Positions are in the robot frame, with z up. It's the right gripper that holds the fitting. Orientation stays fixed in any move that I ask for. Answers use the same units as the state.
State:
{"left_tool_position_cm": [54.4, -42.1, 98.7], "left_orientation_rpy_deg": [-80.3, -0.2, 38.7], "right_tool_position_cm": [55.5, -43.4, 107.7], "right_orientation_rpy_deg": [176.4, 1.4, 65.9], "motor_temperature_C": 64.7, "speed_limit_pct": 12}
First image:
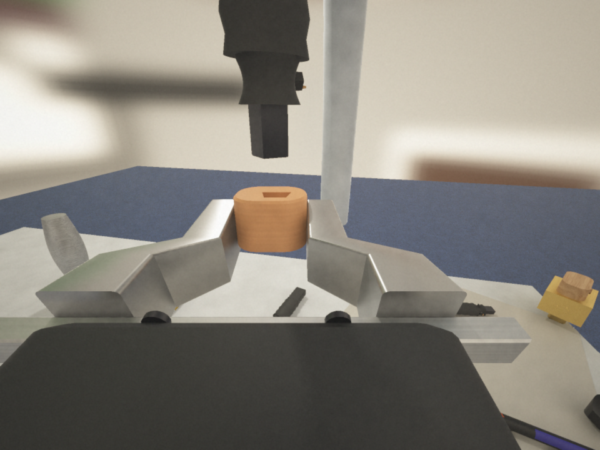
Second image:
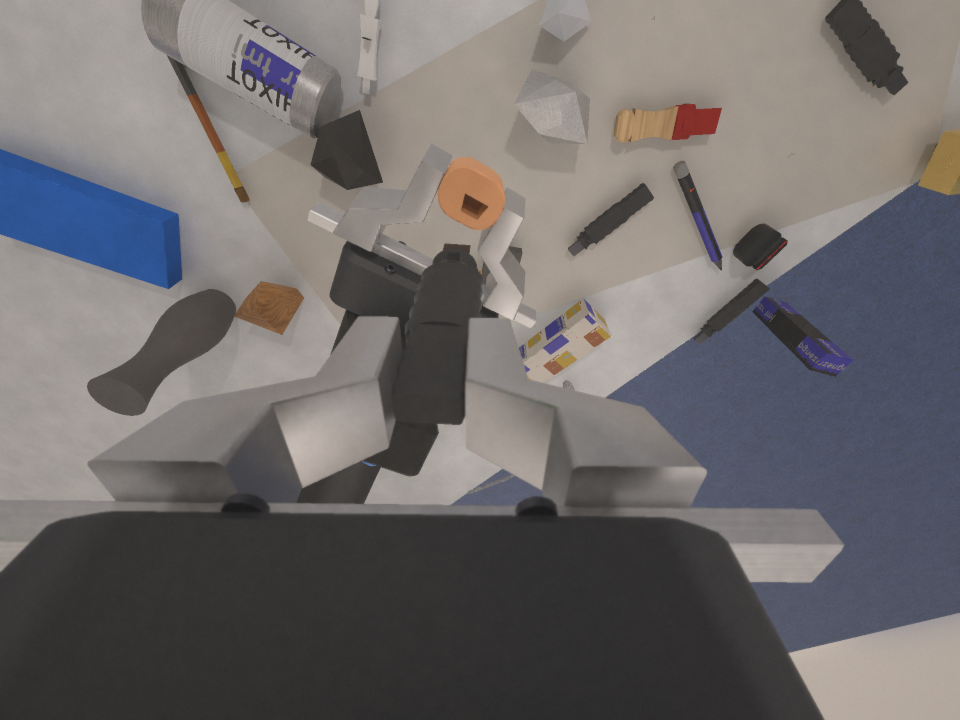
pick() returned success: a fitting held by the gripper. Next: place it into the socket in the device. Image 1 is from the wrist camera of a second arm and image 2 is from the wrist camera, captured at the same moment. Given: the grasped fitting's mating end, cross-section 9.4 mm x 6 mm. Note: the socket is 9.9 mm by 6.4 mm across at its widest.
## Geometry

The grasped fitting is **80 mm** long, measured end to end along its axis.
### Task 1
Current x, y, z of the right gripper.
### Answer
[55.5, -43.4, 107.7]
